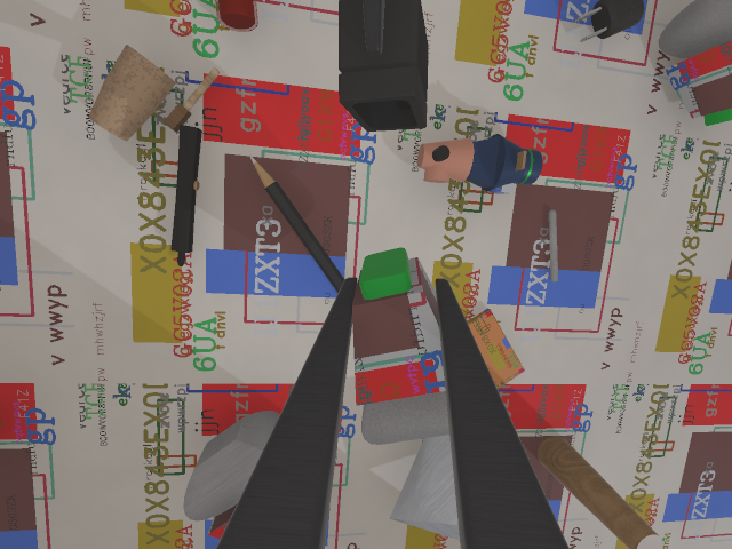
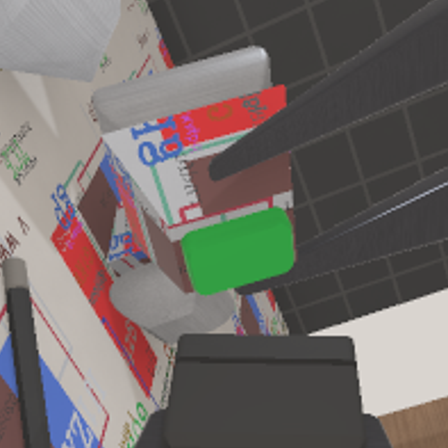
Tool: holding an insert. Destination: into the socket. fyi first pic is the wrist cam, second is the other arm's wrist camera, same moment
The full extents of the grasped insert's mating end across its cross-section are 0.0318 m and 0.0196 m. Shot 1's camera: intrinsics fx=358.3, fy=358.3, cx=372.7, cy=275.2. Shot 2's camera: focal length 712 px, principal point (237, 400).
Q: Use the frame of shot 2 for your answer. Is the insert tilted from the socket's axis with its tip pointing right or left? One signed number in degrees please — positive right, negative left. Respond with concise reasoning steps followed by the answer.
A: Tip at (243, 261)
50 mm back along its center line: (201, 161)
If it were straight, that would be at (248, 185)
The difference has a component of 46.5 px left
At about 2.96 px/mm, that's 46.5 / 2.96 = 15.7 mm
Its back end leans asin(15.7 / 50) = 18° that way, so its tip points right
Answer: 18

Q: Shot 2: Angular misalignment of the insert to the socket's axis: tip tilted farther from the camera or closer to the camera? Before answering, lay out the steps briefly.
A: Tip at (243, 261)
50 mm back along its center line: (201, 161)
If it were straight, that would be at (248, 185)
The difference has a component of 26.5 px closer to the camera
At about 2.85 px/mm, that's 26.5 / 2.85 = 9.3 mm
Its back end leans asin(9.3 / 50) = 11° that way, so its tip points farther from the camera
Answer: farther

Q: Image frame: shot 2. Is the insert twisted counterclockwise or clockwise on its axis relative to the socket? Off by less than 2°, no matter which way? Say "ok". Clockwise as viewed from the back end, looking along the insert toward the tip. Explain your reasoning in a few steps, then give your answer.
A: Across its tip, its midline runs from (193, 276) to (292, 247)
Matched to the socket, that would run from (192, 270) to (292, 252)
So it's rolled about 8° clockwise
Answer: clockwise

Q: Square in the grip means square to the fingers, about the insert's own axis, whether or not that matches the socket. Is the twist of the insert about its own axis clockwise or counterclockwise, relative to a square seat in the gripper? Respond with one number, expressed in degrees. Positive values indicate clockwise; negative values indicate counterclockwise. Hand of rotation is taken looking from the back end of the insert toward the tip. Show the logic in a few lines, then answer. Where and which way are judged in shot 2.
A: Across its tip, its midline runs from (193, 276) to (292, 247)
Square in the fingers, that would run from (193, 275) to (292, 247)
So it's rolled about 0°
Answer: 0

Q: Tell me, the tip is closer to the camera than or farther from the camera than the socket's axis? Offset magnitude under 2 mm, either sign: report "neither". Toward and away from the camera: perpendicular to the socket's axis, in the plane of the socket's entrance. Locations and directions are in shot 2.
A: farther

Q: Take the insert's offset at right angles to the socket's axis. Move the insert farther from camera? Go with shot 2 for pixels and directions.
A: No
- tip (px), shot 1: (383, 263)
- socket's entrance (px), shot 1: (387, 116)
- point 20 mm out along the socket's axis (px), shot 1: (386, 171)
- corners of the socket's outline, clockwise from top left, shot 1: (349, 103), (407, 99), (418, 126), (371, 129)
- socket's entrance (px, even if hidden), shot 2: (264, 380)
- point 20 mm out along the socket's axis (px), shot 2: (265, 328)
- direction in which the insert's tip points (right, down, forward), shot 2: [0.27, 0.77, -0.58]
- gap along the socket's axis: 55.9 mm
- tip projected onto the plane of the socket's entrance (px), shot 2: (234, 387)
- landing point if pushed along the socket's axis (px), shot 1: (385, 122)

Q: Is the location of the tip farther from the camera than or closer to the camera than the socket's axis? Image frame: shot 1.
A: farther

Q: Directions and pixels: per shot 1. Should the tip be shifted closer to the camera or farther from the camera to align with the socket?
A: closer
